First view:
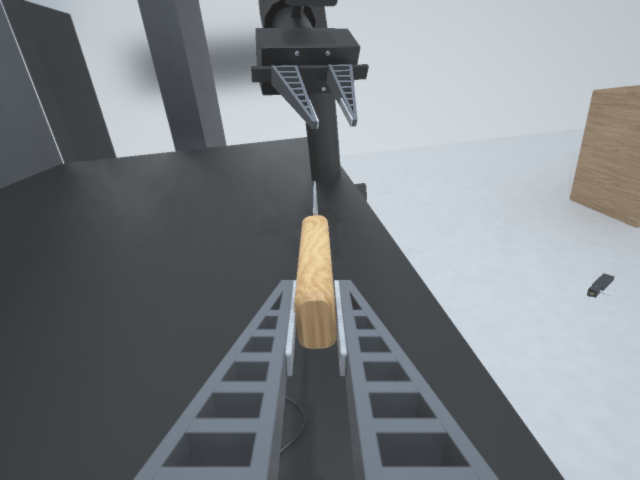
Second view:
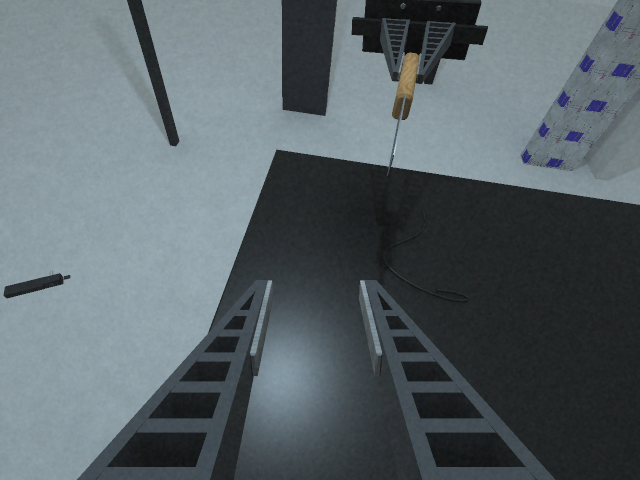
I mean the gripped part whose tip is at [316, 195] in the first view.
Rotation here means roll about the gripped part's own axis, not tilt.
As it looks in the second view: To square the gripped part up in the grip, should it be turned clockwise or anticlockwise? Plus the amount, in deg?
Anticlockwise, 4°
